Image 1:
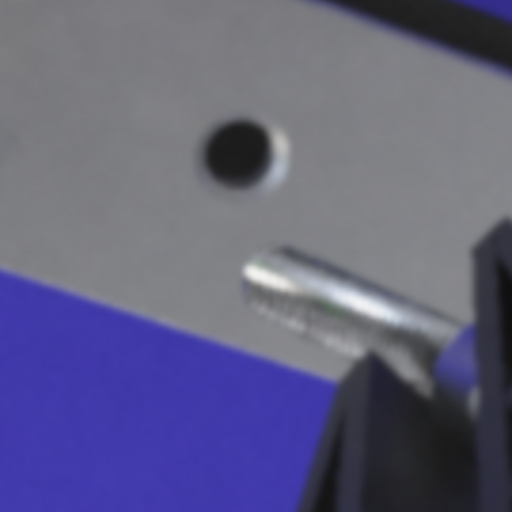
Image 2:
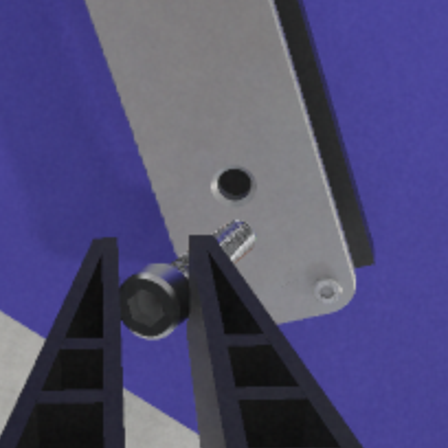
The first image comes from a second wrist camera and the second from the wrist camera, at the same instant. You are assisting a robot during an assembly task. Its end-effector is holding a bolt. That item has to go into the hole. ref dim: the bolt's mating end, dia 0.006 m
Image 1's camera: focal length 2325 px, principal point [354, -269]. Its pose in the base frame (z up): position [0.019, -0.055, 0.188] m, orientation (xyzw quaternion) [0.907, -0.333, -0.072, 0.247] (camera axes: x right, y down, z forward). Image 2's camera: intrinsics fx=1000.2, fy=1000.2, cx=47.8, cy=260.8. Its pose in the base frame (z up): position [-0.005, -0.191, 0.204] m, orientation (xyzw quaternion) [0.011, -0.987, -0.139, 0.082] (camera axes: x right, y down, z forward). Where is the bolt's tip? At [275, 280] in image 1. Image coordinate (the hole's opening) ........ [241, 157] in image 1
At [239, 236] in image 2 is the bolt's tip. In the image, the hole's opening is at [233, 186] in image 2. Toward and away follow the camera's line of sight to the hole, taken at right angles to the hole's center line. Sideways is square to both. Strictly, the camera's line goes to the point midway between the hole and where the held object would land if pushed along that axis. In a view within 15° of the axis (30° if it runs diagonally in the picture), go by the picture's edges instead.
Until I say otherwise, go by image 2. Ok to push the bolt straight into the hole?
No. Tilt the bolt's tail end 15° to the right and 5° away from the viewer, pivoting on its tip. Move the bolt 2.9 mm to the left and 1.1 mm away from the viewer. Then slide it straight in.
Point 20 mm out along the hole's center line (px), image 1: [286, 229]
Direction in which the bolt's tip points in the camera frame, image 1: [-0.46, 0.00, 0.89]
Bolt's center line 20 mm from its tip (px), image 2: [195, 270]
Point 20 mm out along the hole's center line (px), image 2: [222, 228]
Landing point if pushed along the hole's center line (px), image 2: [250, 184]
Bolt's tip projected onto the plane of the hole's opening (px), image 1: [223, 188]

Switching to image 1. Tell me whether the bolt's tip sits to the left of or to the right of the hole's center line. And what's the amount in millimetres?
2.8 mm left
